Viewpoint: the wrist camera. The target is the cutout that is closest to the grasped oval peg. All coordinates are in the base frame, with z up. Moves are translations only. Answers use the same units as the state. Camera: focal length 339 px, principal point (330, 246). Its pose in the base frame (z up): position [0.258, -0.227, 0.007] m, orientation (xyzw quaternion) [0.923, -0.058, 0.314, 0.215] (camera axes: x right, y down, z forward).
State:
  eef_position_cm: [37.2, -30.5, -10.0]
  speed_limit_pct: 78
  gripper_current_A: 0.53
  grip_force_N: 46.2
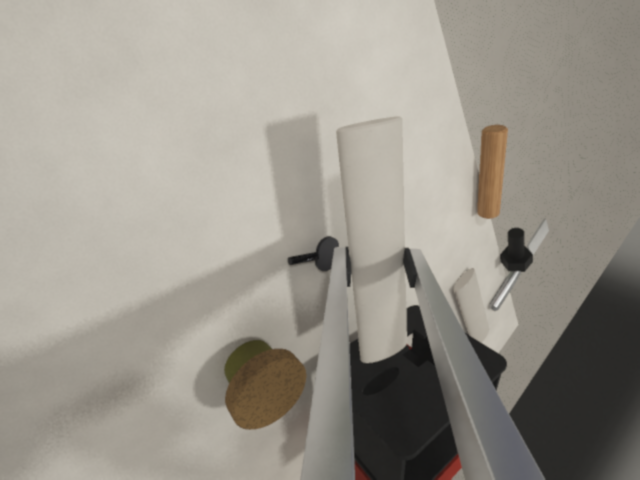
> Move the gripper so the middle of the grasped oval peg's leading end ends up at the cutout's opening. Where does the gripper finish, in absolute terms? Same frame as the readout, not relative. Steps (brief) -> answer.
Now at [37.2, -30.5, -10.0]
Move by [0.5, -3.0, -0.4]
x: 37.2 + 0.5 = 37.7
y: -30.5 - 3.0 = -33.5
z: -10.0 - 0.4 = -10.4
Final answer: [37.7, -33.5, -10.4]

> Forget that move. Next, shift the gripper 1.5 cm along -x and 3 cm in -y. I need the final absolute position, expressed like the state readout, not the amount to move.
[35.7, -33.5, -10.0]
